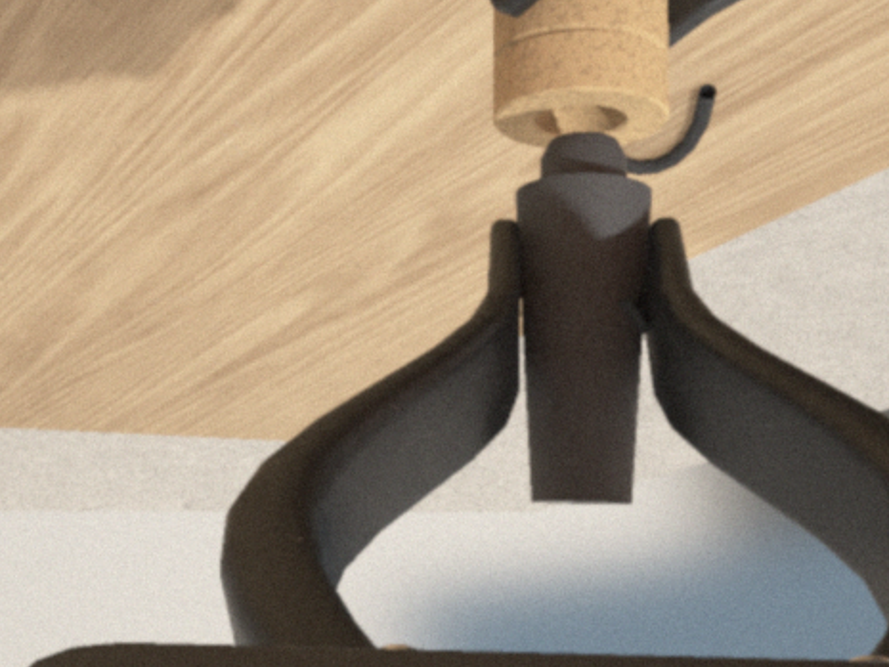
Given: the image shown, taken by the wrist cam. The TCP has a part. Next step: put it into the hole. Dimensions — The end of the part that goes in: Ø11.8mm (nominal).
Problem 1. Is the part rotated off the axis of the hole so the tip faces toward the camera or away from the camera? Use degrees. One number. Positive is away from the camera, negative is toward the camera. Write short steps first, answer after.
Tip at (583, 143)
30 mm back along its center line: (582, 361)
If it were straight, that would be at (584, 361)
The difference has a component of 0.0 px away from the camera
At about 1.13 px/mm, that's 0.0 / 1.13 = 0.0 mm
Its rear end leans asin(0.0 / 30) = 0° that way
Answer: 0
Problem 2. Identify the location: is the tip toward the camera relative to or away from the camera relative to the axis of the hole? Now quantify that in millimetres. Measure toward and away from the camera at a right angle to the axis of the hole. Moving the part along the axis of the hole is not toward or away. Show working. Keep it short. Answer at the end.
Tip at (583, 143), hole at (580, 122)
Gap along the axis ≈ 5.4 mm
Pushed straight in, it lands at (583, 104)
Its miss has a component of 17.3 px toward the camera
Scale that way ≈ 2.56 px/mm
Offset = 17.3 / 2.56 = 6.8 mm
Answer: toward, 6.8 mm
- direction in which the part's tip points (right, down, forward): [0.03, -0.99, 0.14]
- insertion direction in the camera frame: [0.02, -0.99, 0.14]
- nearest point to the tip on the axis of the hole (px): (580, 159)
